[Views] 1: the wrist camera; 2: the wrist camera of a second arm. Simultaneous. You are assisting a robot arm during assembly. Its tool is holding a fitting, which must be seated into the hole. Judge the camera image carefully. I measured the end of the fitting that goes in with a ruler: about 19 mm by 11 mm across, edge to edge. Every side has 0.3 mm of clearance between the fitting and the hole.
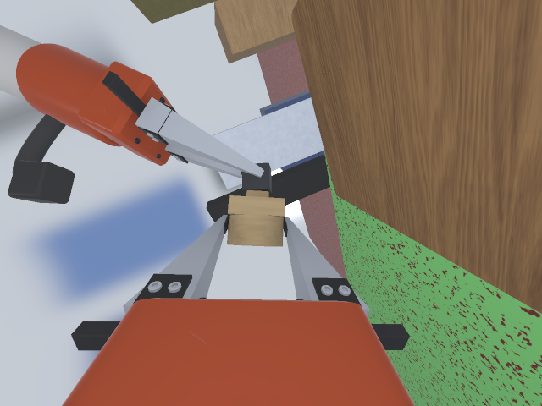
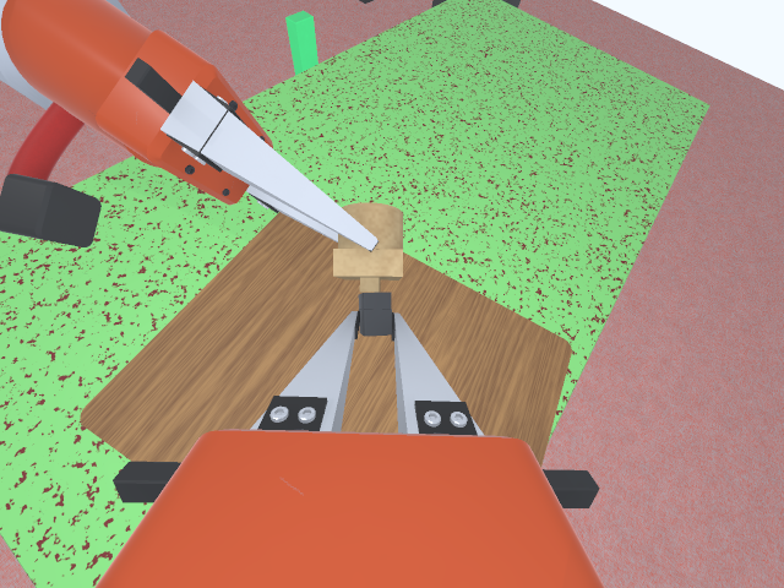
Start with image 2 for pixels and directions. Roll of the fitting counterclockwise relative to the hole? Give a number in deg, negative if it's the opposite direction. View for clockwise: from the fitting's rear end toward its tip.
-12
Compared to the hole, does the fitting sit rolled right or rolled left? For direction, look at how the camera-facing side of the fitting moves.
Left
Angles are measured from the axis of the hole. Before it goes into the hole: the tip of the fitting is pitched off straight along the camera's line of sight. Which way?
Away from the lens
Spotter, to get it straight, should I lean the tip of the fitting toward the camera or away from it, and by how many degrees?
Toward the camera, 3°
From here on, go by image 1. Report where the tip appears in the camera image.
(257, 192)
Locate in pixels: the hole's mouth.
(257, 191)
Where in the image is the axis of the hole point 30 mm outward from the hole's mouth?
(257, 225)
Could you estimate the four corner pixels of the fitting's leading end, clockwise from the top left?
(247, 190), (268, 191), (267, 194), (247, 193)
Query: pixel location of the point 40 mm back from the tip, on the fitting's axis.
(255, 237)
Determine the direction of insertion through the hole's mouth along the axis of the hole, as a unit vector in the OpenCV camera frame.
[-0.02, -0.97, 0.22]
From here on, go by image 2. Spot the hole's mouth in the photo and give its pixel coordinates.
(373, 293)
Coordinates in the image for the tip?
(370, 292)
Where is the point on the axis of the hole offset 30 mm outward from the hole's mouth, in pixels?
(372, 243)
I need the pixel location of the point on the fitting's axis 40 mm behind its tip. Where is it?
(370, 225)
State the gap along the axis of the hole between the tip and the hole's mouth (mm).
0.8 mm
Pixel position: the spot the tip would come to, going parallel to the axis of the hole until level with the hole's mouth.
(370, 293)
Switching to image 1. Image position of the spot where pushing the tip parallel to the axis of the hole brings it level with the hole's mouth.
(257, 191)
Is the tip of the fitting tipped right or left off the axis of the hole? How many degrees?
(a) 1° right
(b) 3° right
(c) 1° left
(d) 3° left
b
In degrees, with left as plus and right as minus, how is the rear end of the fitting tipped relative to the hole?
+3°
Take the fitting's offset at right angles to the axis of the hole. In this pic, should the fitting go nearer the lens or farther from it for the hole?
Farther
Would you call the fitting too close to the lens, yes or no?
Yes
